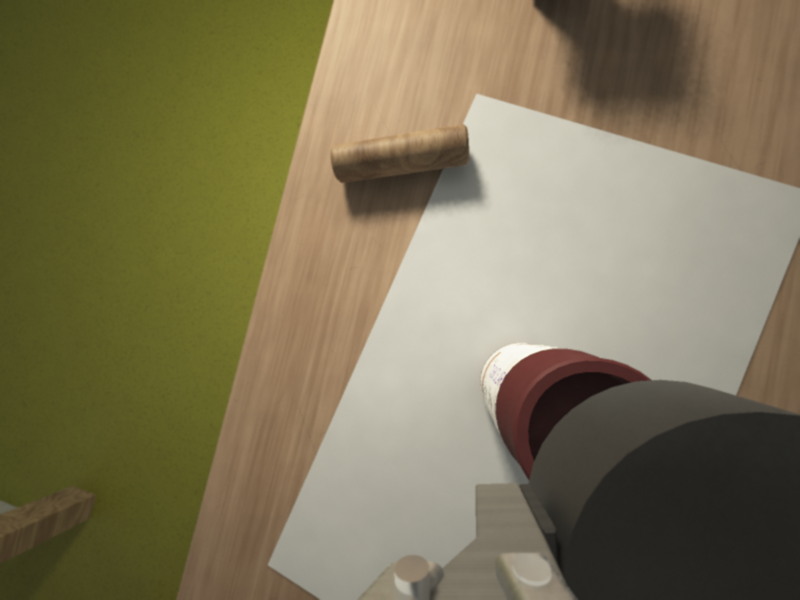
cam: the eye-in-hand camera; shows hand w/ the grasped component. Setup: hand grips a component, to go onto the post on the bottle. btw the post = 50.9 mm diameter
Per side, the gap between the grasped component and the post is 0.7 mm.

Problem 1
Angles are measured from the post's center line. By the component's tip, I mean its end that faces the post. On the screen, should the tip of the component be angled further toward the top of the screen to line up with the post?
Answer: No

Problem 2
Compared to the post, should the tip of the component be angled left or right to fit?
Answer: Right.

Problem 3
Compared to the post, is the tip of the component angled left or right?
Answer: Left.

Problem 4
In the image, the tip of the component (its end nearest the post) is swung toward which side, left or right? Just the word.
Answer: left

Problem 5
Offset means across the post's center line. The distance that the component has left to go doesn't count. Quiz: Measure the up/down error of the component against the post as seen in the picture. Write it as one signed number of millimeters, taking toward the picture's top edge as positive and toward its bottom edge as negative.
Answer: -5.3 mm
